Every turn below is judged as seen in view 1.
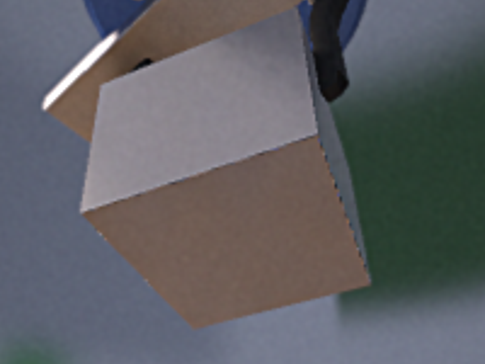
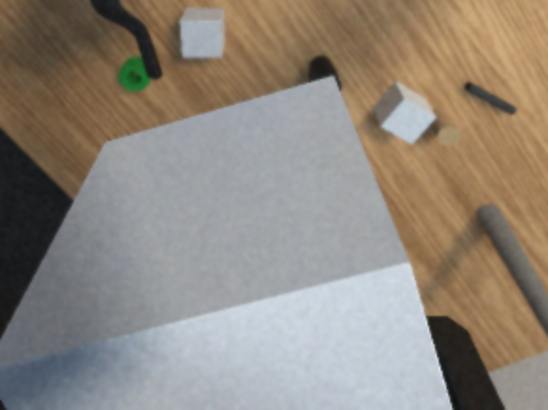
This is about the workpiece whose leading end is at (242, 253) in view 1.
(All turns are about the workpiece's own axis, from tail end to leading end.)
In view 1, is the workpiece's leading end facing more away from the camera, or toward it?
toward

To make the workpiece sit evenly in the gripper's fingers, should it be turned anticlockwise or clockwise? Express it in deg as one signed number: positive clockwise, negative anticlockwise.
-18

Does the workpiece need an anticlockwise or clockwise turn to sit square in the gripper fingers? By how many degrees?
18 deg anticlockwise
